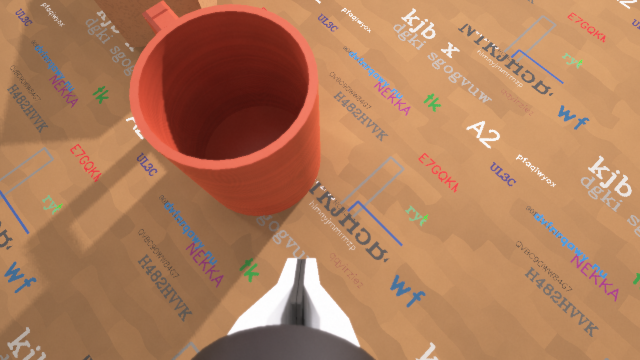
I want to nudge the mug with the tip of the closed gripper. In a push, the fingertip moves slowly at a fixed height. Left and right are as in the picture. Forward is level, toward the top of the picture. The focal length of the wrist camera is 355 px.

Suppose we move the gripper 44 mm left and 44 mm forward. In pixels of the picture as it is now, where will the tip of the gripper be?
[210, 182]

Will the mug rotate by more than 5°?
Yes
